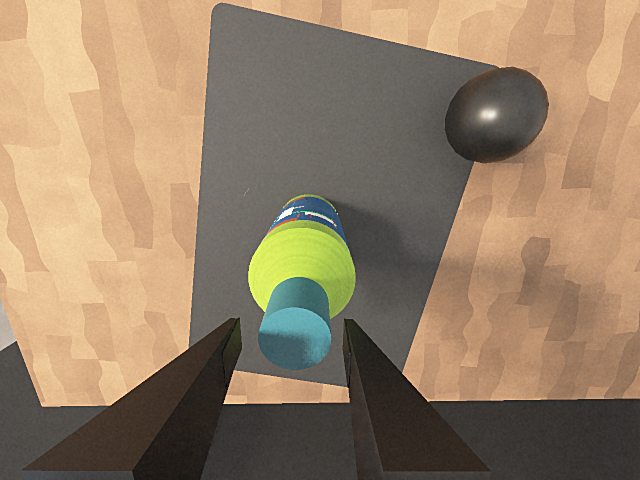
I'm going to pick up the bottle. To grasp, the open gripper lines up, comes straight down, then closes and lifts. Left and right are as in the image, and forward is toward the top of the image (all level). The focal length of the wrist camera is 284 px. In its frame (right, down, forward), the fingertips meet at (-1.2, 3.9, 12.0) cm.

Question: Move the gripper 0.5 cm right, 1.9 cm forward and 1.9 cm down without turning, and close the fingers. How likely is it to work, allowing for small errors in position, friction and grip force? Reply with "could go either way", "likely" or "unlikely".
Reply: could go either way
